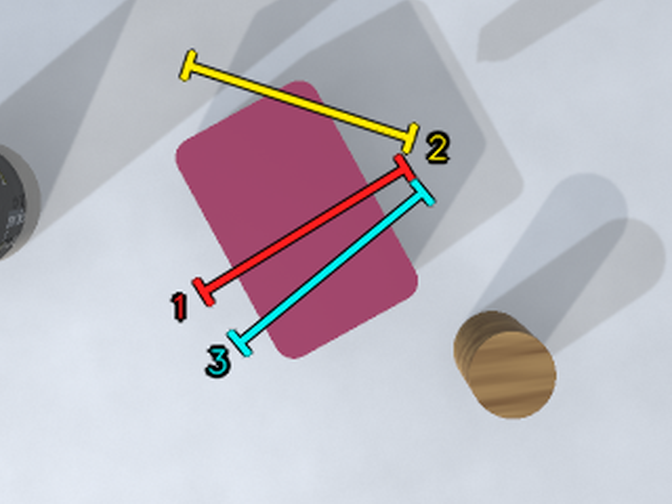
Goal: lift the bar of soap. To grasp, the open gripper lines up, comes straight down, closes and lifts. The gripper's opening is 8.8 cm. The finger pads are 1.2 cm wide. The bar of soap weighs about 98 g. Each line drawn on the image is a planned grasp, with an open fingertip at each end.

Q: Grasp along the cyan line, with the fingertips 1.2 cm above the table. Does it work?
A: Yes
